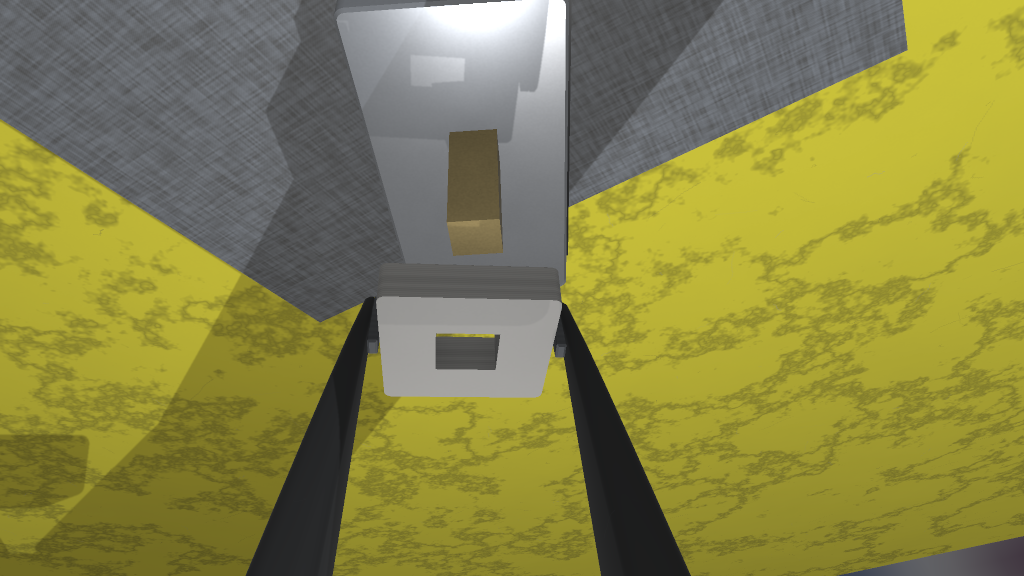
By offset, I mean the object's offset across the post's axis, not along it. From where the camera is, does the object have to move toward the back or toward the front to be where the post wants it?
front
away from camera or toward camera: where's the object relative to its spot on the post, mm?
away from camera, 4.5 mm
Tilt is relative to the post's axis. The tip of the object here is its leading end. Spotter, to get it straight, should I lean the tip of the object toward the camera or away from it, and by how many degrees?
Toward the camera, 3°
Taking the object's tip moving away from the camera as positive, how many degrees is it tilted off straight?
3°
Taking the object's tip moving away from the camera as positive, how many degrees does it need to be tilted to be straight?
-3°
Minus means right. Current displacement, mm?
2.3 mm
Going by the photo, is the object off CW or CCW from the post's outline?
It's off 9° CW.
